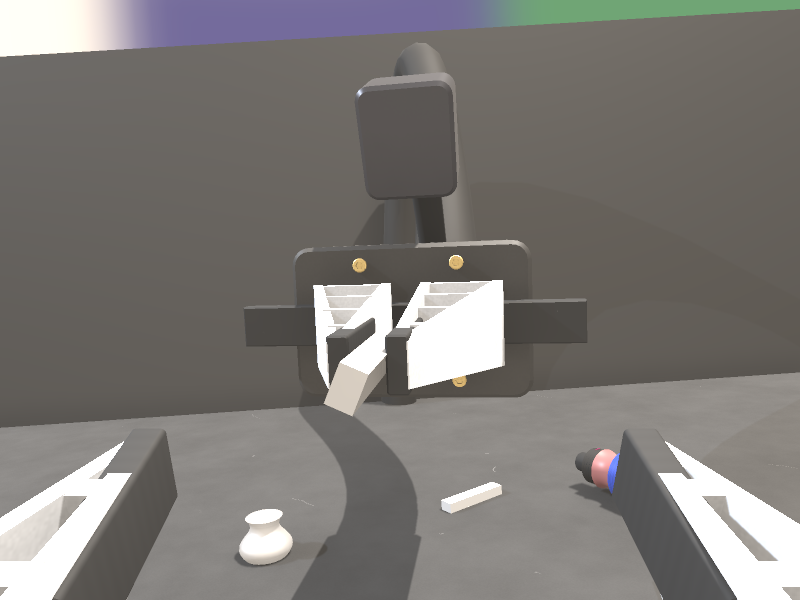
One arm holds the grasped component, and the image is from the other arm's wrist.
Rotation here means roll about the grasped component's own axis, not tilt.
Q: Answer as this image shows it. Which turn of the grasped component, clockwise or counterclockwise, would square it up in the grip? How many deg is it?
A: 24 deg counterclockwise
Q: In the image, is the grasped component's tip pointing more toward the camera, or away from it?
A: toward
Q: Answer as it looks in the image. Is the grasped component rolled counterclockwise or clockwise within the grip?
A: clockwise
